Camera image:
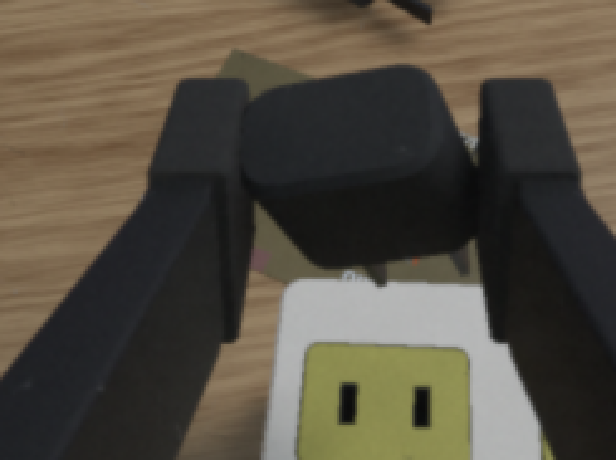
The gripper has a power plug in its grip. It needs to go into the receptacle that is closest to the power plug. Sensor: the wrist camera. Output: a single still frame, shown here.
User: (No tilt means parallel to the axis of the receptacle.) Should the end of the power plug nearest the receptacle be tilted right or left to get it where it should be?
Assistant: left

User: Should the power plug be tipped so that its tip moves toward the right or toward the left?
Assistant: Its tip should move toward the left.

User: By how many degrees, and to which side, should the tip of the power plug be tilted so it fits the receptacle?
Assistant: 16° to the left

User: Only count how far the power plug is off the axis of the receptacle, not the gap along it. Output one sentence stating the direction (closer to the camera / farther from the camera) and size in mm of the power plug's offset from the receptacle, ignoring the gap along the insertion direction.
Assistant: The power plug is 3.0 mm farther from the camera.

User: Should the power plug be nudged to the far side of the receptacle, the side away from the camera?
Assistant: No

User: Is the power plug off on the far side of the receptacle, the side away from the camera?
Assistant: Yes

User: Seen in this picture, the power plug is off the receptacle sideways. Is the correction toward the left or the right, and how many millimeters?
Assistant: Toward the left, 5.1 mm

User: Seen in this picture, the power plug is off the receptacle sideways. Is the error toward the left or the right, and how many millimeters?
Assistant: Toward the right, 5.1 mm

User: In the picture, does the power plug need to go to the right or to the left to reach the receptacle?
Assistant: It needs to go to the left.

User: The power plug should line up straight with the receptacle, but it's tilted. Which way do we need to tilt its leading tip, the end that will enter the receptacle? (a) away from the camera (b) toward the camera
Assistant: b
